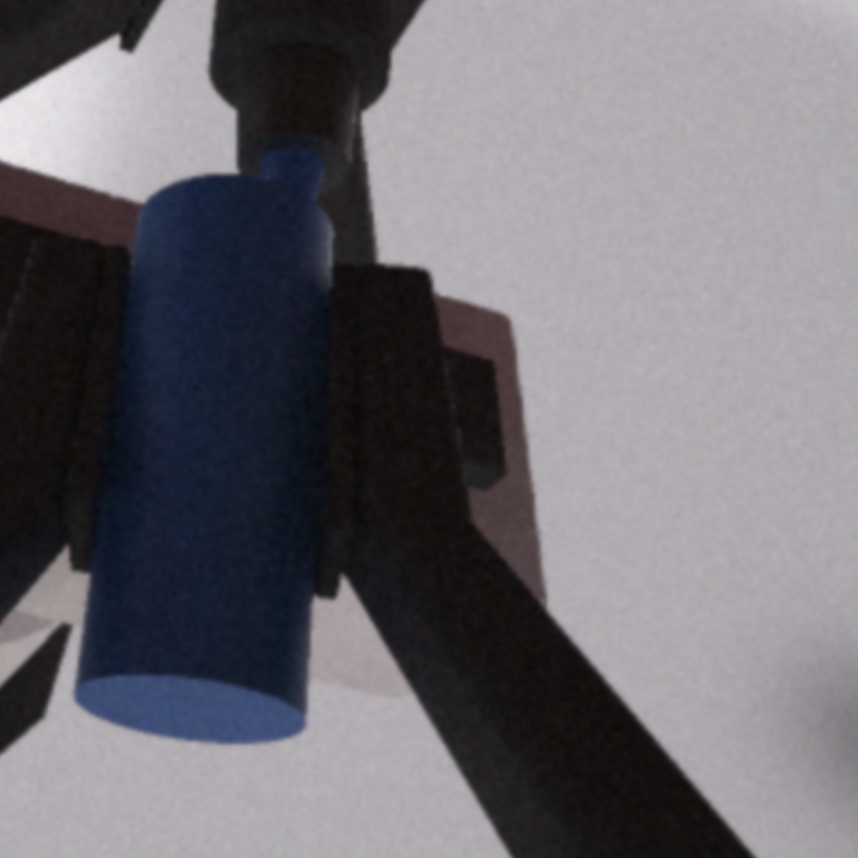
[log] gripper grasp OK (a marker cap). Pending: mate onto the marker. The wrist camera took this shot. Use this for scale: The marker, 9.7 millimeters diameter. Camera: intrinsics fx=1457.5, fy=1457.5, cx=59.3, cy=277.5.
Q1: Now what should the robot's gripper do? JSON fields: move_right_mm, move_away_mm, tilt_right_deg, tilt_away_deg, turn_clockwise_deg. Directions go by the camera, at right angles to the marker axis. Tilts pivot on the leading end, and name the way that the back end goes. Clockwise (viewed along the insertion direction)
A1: {"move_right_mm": 4.0, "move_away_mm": -0.1, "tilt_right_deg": 0, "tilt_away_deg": 2, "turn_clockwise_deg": 0}

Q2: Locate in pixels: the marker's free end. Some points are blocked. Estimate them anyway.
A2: (288, 225)

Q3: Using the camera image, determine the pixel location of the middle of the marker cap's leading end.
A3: (234, 227)

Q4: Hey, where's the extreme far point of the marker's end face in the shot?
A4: (287, 235)

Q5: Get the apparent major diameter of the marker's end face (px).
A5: 39 px

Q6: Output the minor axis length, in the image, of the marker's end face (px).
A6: 20 px

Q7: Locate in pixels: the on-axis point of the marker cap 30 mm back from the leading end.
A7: (198, 610)

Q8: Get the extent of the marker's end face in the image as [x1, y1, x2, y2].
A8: [269, 215, 308, 235]

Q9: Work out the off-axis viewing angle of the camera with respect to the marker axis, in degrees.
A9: 58°

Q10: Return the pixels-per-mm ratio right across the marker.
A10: 13.4

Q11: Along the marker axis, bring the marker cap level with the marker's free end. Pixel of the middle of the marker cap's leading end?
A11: (234, 223)

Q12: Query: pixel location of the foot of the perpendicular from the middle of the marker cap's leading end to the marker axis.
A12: (288, 230)
